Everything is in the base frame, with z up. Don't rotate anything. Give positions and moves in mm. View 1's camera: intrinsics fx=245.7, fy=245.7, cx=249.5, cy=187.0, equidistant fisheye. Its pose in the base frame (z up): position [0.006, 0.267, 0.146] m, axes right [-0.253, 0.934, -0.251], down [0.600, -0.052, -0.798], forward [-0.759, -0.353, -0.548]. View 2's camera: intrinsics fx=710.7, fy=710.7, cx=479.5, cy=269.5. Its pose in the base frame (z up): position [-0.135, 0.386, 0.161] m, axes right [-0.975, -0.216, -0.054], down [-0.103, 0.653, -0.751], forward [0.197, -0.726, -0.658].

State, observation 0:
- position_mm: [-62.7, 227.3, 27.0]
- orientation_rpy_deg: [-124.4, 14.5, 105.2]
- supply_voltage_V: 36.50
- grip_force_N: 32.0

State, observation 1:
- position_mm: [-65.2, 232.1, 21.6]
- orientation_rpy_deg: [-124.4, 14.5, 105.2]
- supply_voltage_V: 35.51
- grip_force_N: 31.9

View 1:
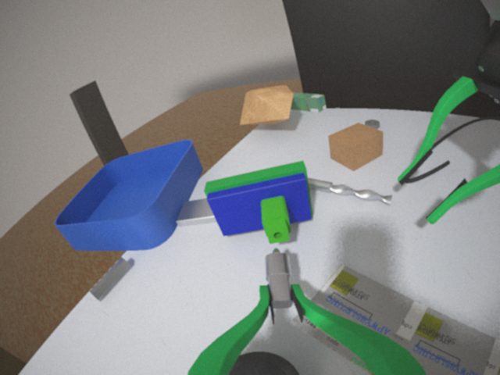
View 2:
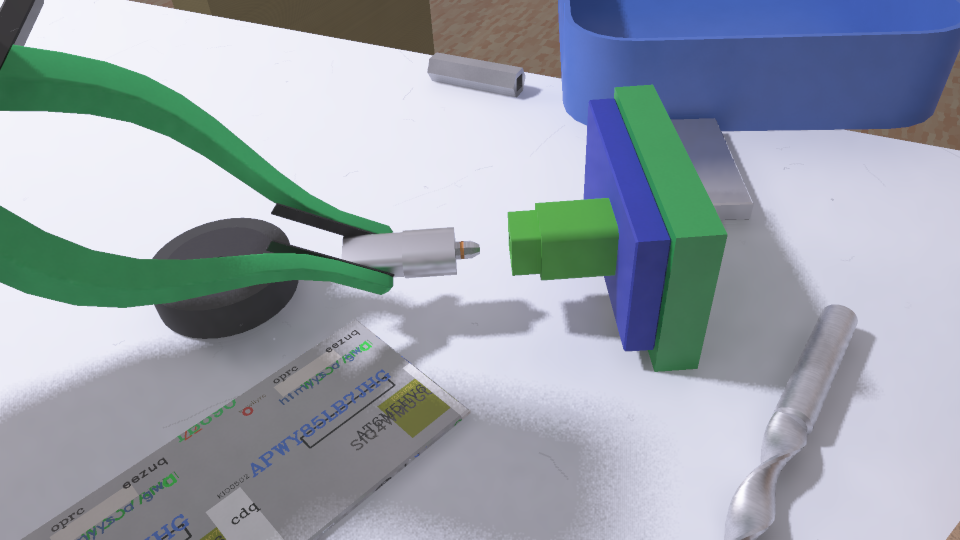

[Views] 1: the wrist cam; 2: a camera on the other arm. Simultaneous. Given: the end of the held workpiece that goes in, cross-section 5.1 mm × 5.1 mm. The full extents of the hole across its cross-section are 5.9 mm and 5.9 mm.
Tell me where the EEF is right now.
[-65.2, 232.1, 21.6]

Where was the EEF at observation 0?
[-62.7, 227.3, 27.0]
